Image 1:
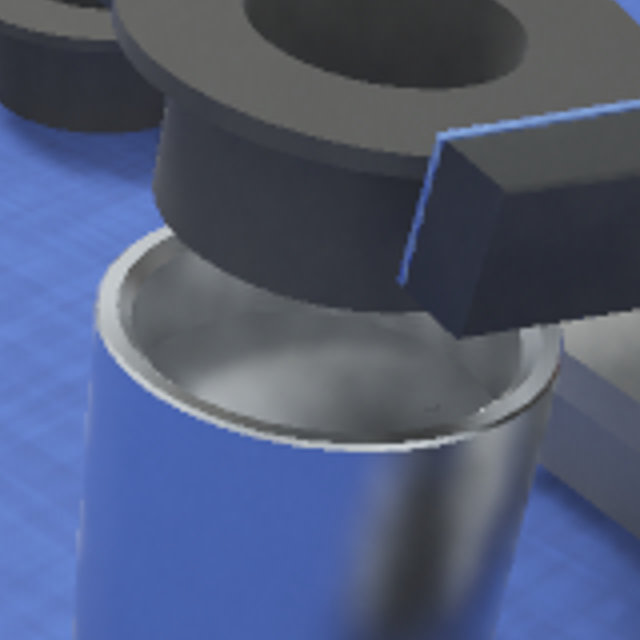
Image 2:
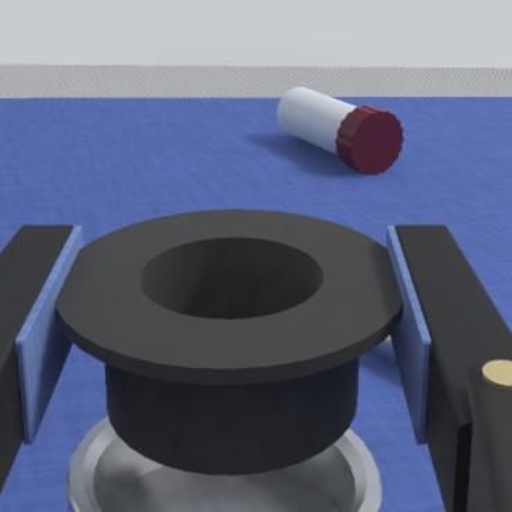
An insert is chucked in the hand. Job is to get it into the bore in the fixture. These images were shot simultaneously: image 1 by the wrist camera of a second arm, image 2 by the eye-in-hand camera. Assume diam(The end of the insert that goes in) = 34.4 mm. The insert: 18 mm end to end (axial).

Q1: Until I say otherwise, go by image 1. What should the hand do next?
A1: Tilt the insert's top 4 degrees to the left, pivoting on its leading end. Then push it straight in.
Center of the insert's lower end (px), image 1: (339, 207)
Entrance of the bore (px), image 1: (326, 313)
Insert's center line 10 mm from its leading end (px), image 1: (363, 107)
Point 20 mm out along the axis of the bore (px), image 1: (357, 117)
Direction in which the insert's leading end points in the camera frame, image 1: [-0.08, 0.74, 0.67]
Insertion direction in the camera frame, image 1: [-0.01, 0.77, 0.64]
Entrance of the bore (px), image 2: (225, 465)
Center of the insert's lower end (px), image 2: (232, 394)
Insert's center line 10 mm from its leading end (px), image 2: (232, 329)
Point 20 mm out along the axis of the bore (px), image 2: (233, 335)
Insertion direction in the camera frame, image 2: [-0.06, 0.97, 0.23]
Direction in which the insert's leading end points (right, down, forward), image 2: [0.00, 0.96, 0.27]
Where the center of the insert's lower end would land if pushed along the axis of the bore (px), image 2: (228, 465)
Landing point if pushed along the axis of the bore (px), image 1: (323, 311)
